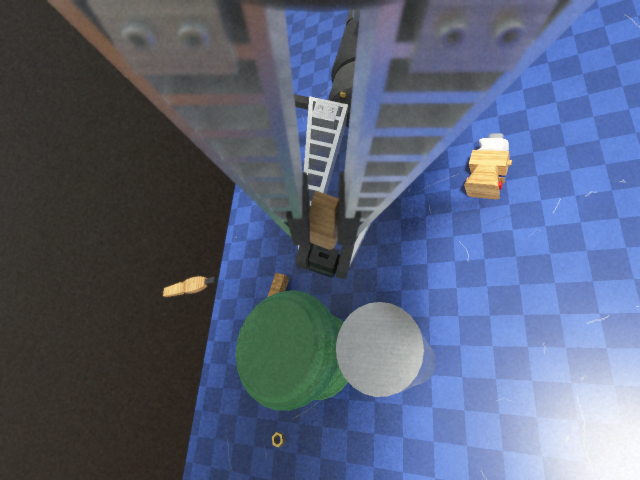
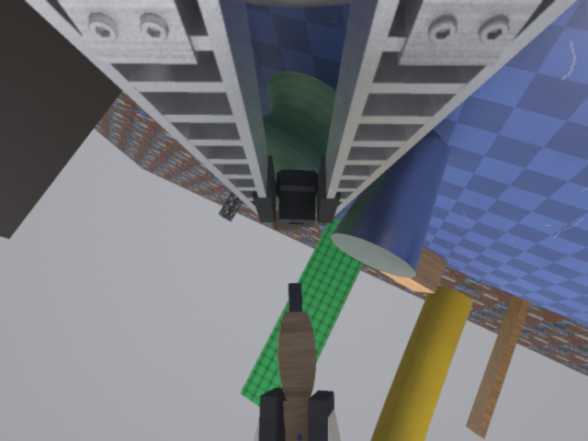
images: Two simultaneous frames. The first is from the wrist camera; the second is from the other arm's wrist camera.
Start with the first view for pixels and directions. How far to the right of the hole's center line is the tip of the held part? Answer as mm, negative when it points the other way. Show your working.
Leading end at [321, 248], hole at [323, 255]
Gap along the axis ≈ 27.0 mm
Pushed straight in, it lands at [322, 259]
Its miss has a component of 1.6 px to the left
Scale that way ≈ 1.57 px/mm
Offset = 1.6 / 1.57 = 1.0 mm
Final answer: -1.0

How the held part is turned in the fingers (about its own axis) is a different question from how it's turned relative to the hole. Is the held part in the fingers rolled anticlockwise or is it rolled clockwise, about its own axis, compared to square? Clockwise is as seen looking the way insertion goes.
Clockwise

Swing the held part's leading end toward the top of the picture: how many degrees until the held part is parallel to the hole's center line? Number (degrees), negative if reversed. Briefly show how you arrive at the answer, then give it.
Leading end at [321, 248]
50 mm back along its center line: [323, 219]
If it were straight, that would be at [319, 218]
The difference has a component of 1.6 px toward the bottom of the picture
At about 2.15 px/mm, that's 1.6 / 2.15 = 0.7 mm
Its back end leans asin(0.7 / 50) = 1° that way, so its leading end points toward the top of the picture
Final answer: -1

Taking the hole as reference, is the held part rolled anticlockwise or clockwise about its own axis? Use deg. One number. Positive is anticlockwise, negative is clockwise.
-3

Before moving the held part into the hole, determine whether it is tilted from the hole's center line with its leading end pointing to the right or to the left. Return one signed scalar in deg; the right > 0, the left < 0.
-2
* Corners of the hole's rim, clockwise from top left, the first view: [319, 251], [329, 254], [327, 259], [318, 256]
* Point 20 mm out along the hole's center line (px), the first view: [323, 247]
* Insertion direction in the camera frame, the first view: [0.02, 0.29, 0.96]
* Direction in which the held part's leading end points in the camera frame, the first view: [-0.02, 0.27, 0.96]
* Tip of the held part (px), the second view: [294, 283]
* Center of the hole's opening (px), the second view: [296, 223]
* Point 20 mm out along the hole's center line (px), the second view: [295, 266]
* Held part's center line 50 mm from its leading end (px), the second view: [297, 407]
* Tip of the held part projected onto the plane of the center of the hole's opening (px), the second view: [295, 224]

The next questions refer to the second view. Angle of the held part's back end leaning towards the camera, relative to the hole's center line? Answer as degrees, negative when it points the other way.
0
